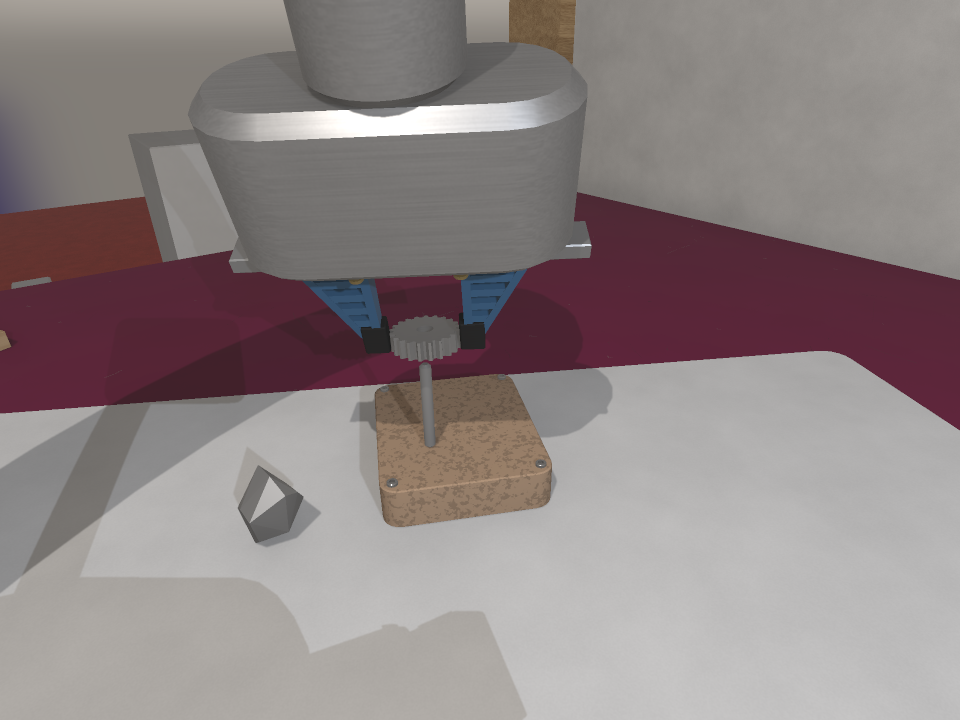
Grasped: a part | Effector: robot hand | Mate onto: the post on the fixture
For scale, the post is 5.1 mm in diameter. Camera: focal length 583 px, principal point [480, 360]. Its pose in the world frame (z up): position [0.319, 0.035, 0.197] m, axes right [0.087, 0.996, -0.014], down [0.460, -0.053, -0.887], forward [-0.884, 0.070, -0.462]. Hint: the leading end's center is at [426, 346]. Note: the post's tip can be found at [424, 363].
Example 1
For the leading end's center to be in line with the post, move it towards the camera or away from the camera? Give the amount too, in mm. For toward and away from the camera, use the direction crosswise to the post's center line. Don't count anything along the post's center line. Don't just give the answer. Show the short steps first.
Leading end at [426, 346], post at [424, 363]
Gap along the axis ≈ 8.2 mm
Pushed straight on, it lands at [427, 363]
Its miss has a component of 0.0 px away from the camera
Scale that way ≈ 1.1 px/mm
Offset = 0.0 / 1.1 = 0.0 mm
=> 0.0 mm
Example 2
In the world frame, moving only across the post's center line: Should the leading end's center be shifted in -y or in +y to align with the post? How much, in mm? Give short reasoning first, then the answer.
Move right ≈ -1.1 mm, along [-0.02, 1.00, 0.00]
Move away from the camera ≈ 0.0 mm, along [-1.00, -0.02, 0.00]
y: -1.1 × 1.0 + 0.0 × -0.02 = -1.1 mm
=> 1.1 mm -y
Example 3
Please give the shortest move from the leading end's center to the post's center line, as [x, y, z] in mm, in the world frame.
[0.1, -1.1, 0.0]
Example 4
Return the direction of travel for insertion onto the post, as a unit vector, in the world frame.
[0.00, 0.00, -1.00]
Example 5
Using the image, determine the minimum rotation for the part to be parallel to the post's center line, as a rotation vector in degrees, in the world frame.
[-1, 1, 0]
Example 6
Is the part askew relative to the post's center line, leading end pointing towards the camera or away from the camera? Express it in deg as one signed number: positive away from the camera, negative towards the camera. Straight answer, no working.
-1
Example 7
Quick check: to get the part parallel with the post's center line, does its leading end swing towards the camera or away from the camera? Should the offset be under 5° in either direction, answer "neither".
neither
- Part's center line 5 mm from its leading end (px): [425, 335]
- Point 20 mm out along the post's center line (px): [422, 320]
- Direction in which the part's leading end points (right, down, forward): [0.04, 0.90, 0.44]
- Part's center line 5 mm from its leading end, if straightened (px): [425, 335]
